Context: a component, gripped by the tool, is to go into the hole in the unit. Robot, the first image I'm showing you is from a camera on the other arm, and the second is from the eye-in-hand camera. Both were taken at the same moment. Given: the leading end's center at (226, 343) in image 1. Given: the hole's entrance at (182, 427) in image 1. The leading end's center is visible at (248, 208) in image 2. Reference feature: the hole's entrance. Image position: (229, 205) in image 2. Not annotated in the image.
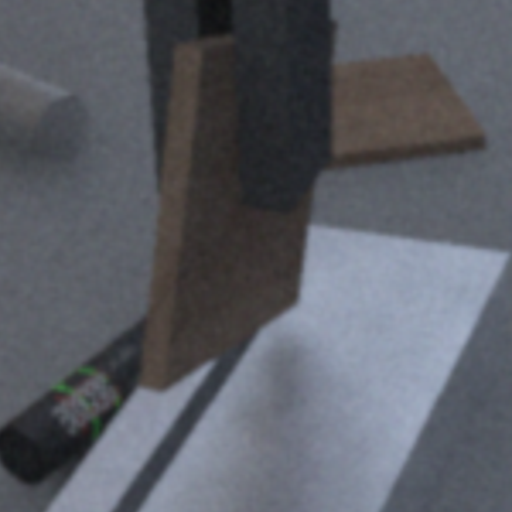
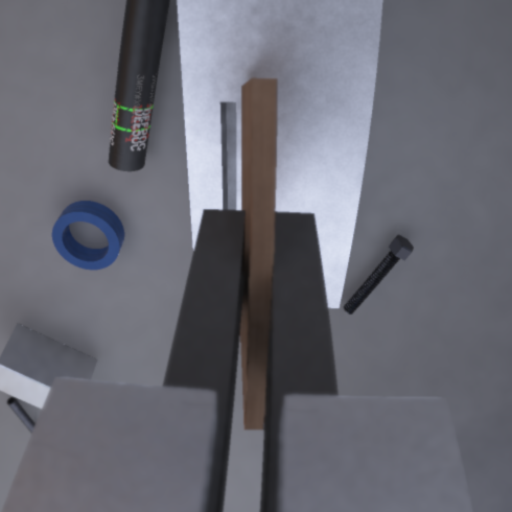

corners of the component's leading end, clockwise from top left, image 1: (139, 388), (278, 301), (298, 305), (163, 394)
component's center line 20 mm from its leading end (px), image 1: (242, 218)
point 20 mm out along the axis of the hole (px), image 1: (172, 320)
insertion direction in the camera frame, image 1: [0.02, 0.77, 0.63]
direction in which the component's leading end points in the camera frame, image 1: [-0.15, 0.91, 0.39]
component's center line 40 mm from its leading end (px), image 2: (258, 261)
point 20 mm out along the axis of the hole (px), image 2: (224, 246)
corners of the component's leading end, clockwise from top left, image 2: (241, 86), (256, 86), (252, 317), (239, 317)
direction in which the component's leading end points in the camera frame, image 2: [0.06, -0.38, 0.92]
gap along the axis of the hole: 13 mm
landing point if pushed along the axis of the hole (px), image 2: (250, 184)
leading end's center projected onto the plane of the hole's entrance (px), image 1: (231, 409)
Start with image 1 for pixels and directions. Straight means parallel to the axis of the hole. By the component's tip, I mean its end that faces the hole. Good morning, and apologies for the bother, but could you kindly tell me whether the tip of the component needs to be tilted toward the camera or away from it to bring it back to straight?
Away
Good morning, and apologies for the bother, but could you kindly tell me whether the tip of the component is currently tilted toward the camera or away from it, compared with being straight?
Toward
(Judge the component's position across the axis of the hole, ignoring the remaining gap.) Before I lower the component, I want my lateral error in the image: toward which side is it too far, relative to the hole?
The right.
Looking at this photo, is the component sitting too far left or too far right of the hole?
It's sitting too far right.
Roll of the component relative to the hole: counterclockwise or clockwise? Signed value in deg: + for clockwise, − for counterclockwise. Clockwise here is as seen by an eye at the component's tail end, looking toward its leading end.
0.0
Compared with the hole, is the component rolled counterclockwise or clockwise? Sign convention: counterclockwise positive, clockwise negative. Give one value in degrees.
0.0
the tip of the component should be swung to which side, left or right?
right
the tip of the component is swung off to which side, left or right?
left
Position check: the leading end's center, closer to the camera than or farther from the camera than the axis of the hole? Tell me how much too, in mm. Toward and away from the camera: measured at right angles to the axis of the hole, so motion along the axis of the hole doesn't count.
farther, 4 mm
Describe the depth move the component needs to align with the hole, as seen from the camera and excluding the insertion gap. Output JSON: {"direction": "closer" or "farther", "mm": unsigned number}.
{"direction": "closer", "mm": 4}
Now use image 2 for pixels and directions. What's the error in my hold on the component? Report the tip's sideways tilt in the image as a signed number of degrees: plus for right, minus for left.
-2.7°
